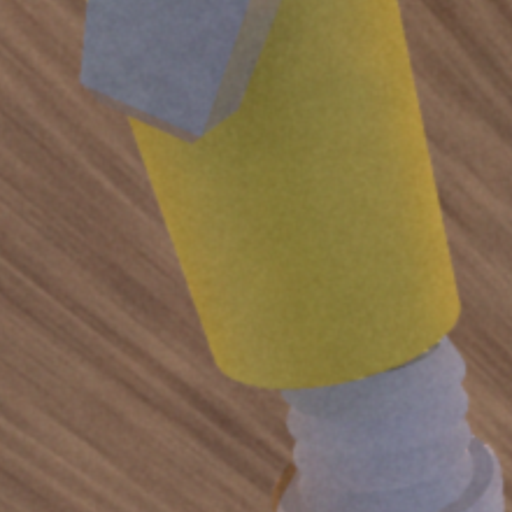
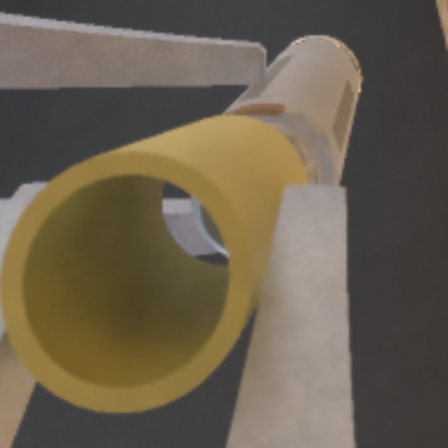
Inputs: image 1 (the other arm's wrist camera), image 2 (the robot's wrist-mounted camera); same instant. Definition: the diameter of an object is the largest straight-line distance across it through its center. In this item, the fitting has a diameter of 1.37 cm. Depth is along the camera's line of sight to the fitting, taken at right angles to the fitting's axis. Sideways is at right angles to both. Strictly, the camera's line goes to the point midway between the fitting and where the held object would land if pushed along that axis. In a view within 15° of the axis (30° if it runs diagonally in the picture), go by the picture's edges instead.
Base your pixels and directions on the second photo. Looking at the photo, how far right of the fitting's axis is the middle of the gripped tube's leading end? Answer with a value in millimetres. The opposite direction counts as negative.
-2.4
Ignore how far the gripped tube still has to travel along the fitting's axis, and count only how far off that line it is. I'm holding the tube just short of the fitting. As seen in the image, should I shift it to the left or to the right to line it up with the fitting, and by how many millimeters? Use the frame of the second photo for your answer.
To the right, 2.4 mm
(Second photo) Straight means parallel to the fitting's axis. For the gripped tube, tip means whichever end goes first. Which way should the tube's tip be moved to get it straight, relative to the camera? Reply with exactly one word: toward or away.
toward
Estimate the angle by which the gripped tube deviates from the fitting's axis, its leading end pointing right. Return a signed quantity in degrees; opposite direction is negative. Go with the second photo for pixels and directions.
4
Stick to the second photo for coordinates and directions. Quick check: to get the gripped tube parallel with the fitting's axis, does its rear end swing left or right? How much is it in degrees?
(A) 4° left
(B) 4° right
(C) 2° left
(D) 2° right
B
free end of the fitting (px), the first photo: x=370, y=340
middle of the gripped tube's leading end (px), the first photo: x=341, y=329
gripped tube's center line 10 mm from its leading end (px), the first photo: x=304, y=197
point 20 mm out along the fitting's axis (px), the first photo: x=333, y=65
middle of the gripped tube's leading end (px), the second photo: x=228, y=197
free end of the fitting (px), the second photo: x=249, y=205
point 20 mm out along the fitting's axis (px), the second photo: x=216, y=266
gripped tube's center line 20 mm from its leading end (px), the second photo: x=185, y=231
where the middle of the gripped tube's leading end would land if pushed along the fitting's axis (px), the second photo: x=231, y=192
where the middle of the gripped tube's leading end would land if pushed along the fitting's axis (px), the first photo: x=344, y=352
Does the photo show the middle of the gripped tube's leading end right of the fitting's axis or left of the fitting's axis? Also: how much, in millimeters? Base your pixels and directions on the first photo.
1.9 mm left
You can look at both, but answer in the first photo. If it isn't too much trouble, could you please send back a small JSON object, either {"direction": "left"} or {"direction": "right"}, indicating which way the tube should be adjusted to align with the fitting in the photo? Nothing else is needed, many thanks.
{"direction": "right"}
